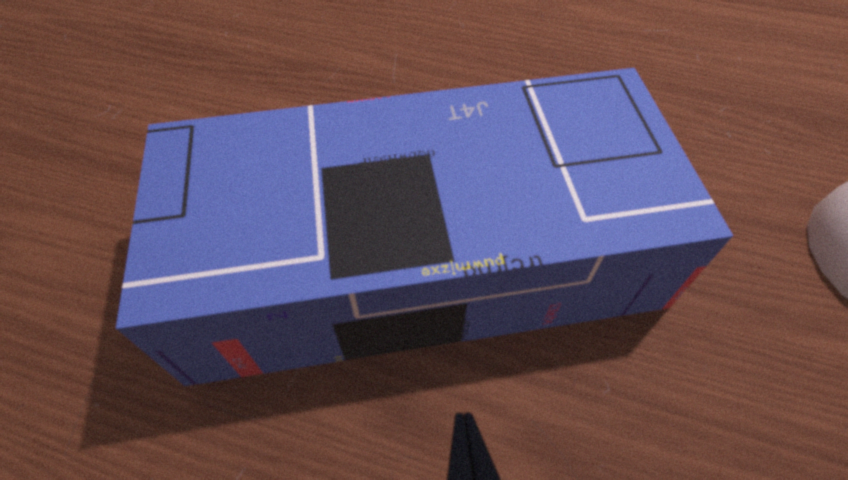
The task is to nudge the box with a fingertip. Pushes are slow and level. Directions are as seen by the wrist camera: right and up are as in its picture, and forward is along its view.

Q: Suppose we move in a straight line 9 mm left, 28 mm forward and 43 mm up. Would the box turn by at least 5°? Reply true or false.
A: false

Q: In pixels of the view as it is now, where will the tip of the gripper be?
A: (424, 245)

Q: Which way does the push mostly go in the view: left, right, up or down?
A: up

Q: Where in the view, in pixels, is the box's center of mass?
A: (419, 219)

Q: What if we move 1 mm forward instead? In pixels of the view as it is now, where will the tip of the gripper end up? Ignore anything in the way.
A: (462, 420)

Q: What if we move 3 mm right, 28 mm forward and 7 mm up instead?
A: (465, 365)

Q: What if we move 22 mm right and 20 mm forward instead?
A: (535, 397)

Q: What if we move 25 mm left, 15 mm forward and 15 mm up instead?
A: (367, 348)

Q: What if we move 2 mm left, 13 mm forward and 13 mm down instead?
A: (452, 451)
